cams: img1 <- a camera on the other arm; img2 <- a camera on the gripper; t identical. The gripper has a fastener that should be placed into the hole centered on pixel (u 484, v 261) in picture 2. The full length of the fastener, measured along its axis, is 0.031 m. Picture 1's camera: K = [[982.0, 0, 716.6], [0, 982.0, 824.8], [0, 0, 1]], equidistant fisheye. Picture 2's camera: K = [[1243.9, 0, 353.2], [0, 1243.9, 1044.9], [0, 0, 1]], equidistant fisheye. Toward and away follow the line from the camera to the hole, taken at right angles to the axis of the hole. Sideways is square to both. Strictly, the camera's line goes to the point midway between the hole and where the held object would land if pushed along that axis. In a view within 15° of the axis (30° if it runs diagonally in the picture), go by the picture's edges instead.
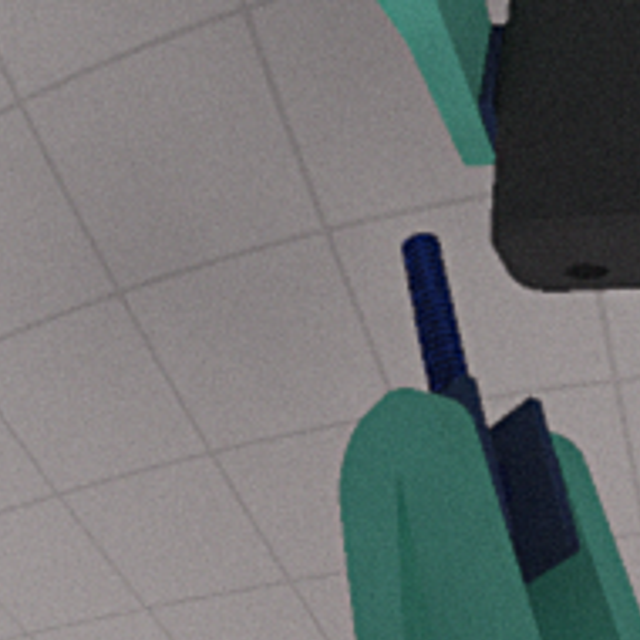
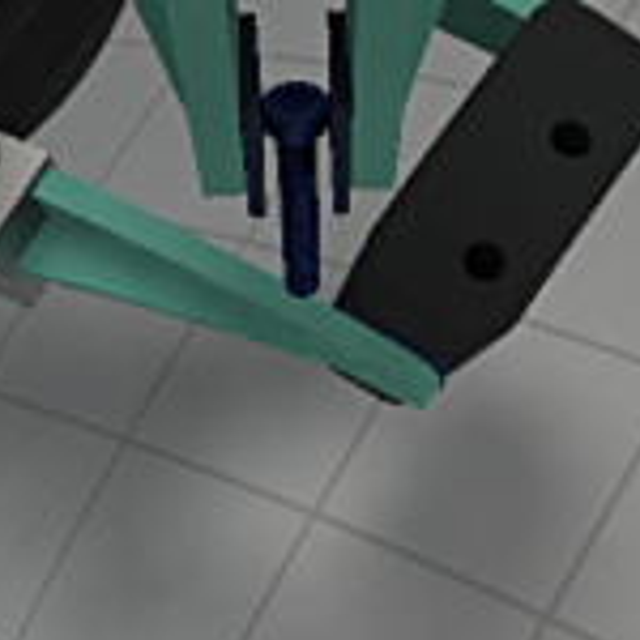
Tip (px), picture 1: [420, 244]
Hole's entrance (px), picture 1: [587, 271]
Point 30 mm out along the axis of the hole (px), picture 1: [583, 535]
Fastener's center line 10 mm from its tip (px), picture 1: [435, 318]
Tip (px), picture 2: [302, 285]
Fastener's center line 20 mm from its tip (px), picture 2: [298, 173]
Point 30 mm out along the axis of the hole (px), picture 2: [554, 192]
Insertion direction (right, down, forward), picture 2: [-0.11, -0.38, 0.92]
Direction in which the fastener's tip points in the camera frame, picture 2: [-0.01, 0.00, 1.00]
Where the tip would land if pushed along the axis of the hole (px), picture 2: [301, 288]
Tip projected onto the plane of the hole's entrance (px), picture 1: [421, 227]

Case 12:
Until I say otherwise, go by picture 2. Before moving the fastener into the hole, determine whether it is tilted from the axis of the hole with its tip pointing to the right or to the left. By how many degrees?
Right, 16 deg

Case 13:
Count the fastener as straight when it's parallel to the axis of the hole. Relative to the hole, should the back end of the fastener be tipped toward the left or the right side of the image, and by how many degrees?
Toward the right side, 16 degrees

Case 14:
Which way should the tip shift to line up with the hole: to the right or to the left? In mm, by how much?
Right, 15.3 mm

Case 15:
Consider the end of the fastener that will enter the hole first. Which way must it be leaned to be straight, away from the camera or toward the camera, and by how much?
Away from the camera, 17°

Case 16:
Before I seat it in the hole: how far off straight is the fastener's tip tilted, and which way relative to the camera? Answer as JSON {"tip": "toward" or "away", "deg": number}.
{"tip": "toward", "deg": 17}

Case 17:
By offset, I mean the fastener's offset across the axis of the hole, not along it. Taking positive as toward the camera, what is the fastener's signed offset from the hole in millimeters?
+14.2 mm

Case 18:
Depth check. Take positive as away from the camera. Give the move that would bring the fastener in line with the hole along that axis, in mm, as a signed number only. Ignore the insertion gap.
+14.2

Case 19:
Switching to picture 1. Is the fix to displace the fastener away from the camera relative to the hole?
Yes

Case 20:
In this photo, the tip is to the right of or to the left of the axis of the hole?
Left

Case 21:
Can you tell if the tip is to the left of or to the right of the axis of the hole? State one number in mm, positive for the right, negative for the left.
-17.2
